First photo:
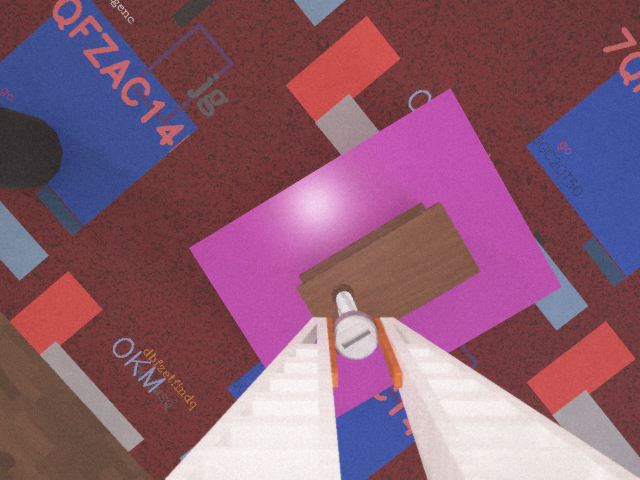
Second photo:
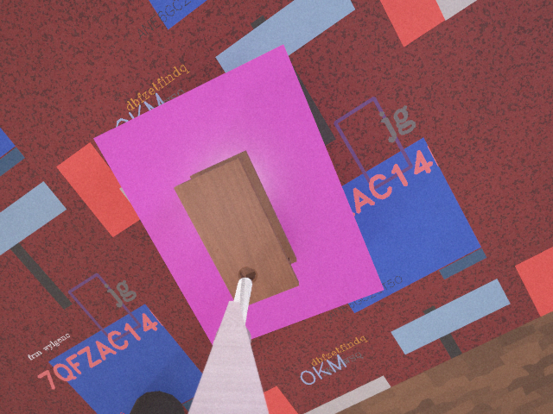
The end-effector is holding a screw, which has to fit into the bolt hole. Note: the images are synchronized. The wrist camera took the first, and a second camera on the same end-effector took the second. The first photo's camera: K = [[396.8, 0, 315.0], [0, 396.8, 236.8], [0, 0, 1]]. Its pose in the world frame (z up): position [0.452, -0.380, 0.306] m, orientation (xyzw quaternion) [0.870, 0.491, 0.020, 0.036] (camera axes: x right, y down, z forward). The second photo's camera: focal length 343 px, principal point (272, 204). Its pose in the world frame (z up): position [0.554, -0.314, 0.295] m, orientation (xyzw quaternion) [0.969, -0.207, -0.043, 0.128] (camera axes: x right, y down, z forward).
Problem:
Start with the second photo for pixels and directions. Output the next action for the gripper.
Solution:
It's lined up and straight, so guide it straight in.
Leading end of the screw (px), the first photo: (344, 299)
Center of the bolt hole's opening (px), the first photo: (342, 295)
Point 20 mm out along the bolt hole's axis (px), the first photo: (346, 305)
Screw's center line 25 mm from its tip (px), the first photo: (348, 313)
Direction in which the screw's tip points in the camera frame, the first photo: [0.00, -0.08, 1.00]
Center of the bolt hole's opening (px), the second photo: (247, 275)
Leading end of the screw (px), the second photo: (245, 283)
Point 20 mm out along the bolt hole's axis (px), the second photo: (244, 292)
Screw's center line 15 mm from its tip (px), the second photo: (242, 297)
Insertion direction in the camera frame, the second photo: [0.03, -0.27, 0.96]
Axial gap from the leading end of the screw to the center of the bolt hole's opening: 9 mm
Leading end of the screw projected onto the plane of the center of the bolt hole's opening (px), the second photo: (247, 275)
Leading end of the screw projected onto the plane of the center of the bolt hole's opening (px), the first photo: (342, 294)
